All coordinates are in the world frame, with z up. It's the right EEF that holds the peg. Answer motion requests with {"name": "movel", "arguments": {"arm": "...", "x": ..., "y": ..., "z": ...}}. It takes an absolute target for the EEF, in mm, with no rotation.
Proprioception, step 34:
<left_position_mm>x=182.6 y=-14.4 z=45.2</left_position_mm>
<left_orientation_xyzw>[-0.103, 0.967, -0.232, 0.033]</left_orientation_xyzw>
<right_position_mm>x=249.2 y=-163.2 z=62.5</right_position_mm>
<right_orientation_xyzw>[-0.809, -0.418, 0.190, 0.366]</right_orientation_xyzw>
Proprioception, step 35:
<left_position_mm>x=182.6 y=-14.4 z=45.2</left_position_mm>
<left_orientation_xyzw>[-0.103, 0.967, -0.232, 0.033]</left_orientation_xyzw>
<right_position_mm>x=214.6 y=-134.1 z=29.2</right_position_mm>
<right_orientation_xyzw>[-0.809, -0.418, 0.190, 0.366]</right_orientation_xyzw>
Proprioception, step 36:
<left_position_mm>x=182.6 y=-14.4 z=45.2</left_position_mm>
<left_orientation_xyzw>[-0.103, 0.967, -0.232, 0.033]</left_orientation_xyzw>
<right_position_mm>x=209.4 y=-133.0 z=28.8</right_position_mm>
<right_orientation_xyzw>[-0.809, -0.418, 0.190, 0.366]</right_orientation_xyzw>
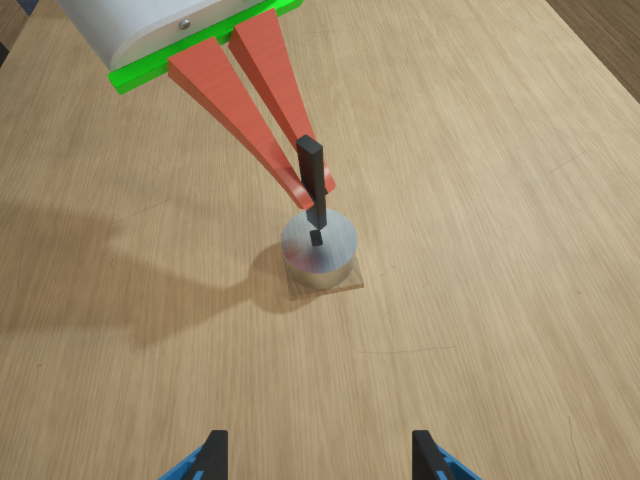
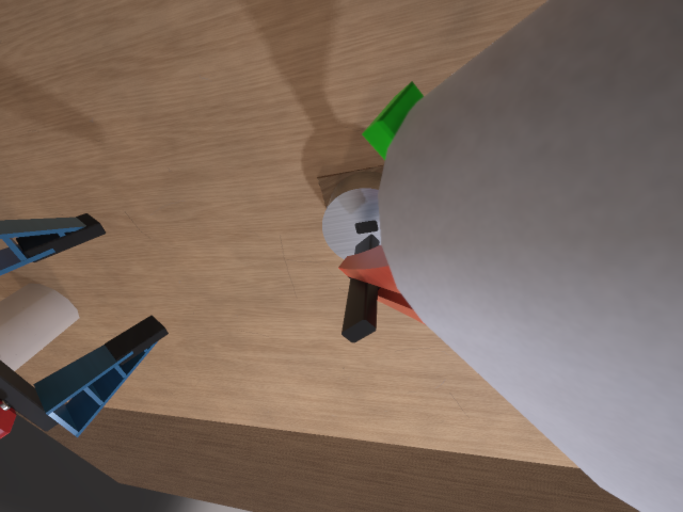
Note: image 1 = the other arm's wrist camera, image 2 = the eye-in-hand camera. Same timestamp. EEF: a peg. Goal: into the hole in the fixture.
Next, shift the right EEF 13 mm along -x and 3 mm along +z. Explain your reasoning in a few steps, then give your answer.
Now at x=209.4 y=-133.0 z=28.8
Move by x=-13.0 y=0.0 z=3.0
x: 209.4 - 13.0 = 196.4
y: -133.0 + 0.0 = -133.0
z: 28.8 + 3.0 = 31.8
So: {"name": "movel", "arguments": {"arm": "right", "x": 196.4, "y": -133.0, "z": 31.8}}
